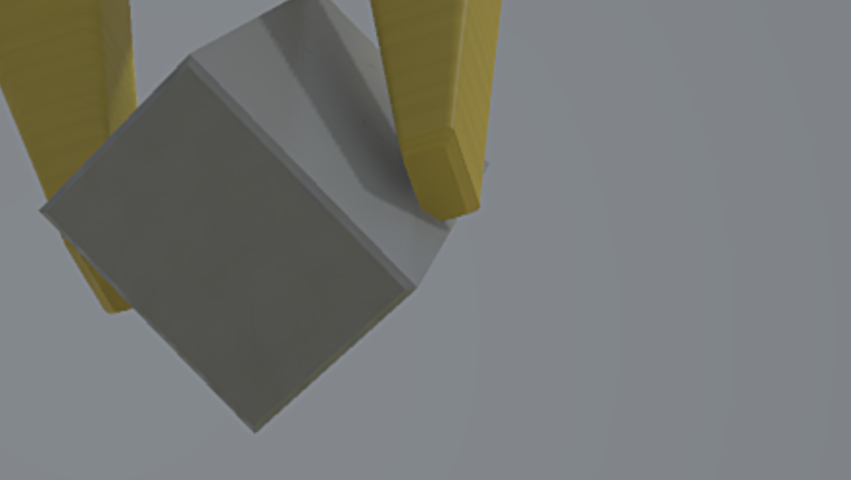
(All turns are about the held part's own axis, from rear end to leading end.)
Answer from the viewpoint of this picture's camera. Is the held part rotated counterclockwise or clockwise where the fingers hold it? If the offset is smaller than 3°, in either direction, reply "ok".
counterclockwise
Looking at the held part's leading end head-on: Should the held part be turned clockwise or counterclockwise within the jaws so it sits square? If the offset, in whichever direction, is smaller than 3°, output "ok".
clockwise
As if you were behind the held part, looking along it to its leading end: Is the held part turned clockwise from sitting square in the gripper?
yes
